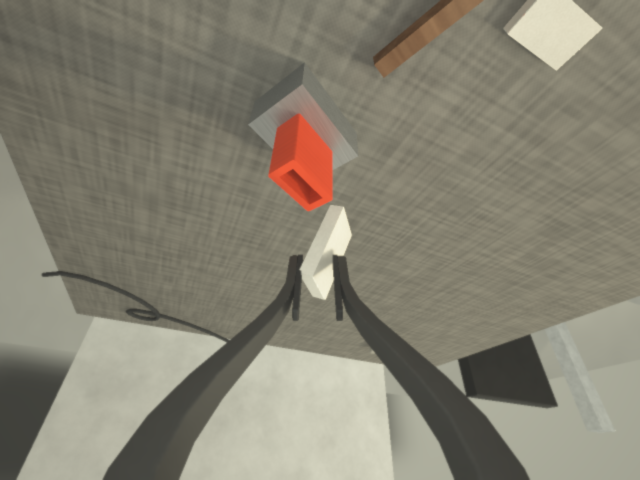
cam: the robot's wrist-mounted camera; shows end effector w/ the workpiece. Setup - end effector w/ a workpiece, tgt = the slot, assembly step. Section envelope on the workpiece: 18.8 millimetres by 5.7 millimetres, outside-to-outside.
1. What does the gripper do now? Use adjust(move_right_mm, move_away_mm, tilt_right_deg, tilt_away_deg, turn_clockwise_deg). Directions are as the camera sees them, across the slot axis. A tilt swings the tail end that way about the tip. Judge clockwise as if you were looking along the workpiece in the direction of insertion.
adjust(-17.5, -4.7, 20, -6, -22)
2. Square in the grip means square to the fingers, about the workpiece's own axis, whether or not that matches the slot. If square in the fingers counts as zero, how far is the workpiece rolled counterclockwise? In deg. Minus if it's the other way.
16
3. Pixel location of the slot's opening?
x=301, y=187
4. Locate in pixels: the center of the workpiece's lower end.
x=341, y=220
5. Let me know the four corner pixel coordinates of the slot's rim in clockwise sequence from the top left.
x=278, y=176, x=292, y=168, x=322, y=198, x=309, y=204
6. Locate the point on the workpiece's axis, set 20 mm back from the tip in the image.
x=324, y=259
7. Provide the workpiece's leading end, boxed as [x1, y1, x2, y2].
[330, 204, 351, 234]
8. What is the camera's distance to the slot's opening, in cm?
13.8 cm
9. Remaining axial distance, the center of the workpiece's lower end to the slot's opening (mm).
14 mm
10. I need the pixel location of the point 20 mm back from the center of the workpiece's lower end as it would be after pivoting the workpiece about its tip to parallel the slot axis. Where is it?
x=342, y=260
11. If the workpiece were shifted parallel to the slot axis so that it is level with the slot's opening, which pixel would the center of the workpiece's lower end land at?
x=341, y=196
